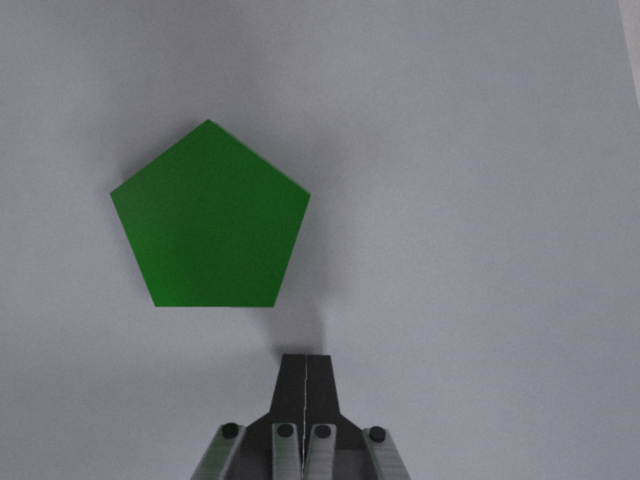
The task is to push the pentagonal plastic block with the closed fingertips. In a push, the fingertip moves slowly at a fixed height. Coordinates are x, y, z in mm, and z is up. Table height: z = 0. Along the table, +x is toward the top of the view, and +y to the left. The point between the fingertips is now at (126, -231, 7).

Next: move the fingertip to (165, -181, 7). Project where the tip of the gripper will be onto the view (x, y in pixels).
(165, 272)

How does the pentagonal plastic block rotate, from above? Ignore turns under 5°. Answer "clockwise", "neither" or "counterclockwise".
clockwise

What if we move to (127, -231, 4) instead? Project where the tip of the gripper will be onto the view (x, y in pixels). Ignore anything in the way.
(306, 365)

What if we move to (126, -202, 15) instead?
(223, 384)

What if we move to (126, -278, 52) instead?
(479, 451)
